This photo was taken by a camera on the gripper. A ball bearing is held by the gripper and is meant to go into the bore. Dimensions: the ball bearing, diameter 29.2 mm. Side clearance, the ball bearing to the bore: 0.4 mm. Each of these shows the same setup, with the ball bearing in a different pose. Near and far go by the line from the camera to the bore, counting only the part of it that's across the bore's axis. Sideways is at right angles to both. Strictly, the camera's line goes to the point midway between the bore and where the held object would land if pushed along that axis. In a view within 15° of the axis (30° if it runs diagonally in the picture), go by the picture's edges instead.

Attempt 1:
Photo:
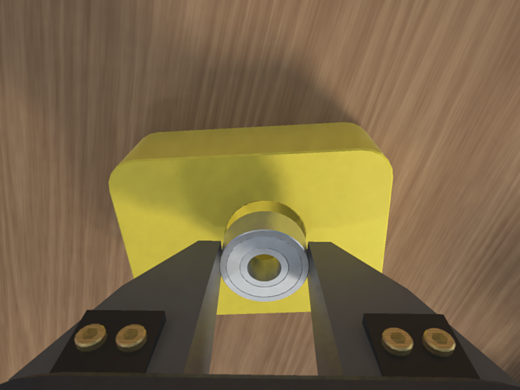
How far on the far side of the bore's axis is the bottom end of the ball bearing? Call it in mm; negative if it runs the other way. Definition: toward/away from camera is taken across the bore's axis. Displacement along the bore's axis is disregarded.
-2.7
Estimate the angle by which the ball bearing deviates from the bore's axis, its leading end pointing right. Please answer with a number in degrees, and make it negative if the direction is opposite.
0
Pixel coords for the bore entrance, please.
(265, 236)

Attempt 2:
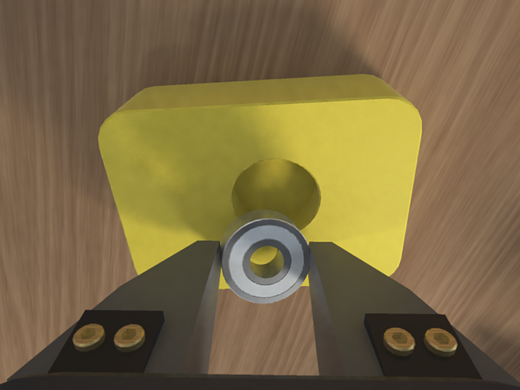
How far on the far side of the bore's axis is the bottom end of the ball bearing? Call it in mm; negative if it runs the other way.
17.1
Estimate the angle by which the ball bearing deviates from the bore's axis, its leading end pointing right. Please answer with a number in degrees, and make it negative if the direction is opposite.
-9
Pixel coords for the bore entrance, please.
(275, 200)

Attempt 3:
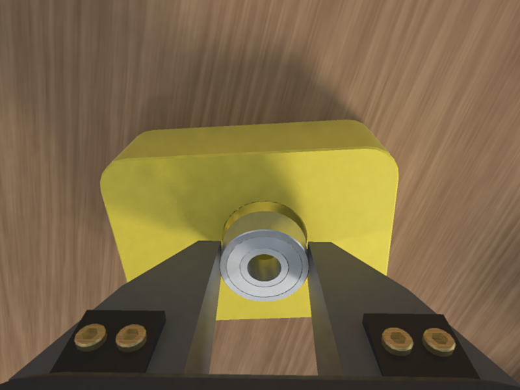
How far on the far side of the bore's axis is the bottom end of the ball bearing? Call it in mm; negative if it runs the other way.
0.0
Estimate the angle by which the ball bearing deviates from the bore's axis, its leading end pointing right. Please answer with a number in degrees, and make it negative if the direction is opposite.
0
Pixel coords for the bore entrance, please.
(264, 238)

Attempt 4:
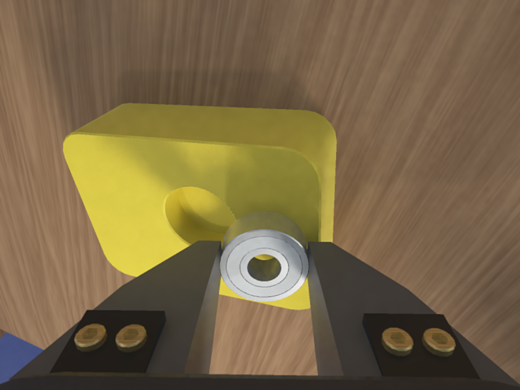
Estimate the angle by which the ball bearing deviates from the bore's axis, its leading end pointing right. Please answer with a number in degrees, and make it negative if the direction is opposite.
-12
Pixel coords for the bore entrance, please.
(199, 221)
